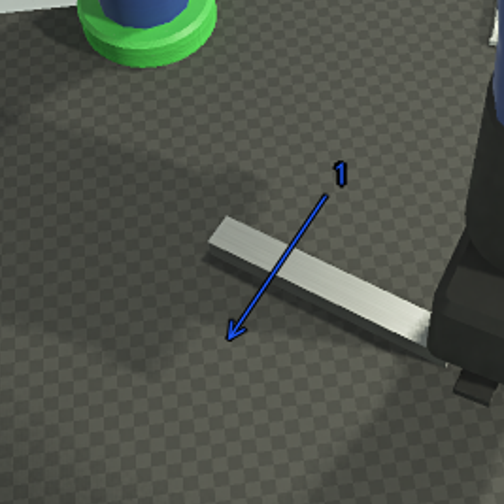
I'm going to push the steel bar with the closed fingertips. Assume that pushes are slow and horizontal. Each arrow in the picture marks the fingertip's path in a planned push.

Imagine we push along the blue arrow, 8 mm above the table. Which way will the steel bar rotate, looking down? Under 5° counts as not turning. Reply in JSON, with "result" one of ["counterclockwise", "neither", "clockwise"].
{"result": "counterclockwise"}
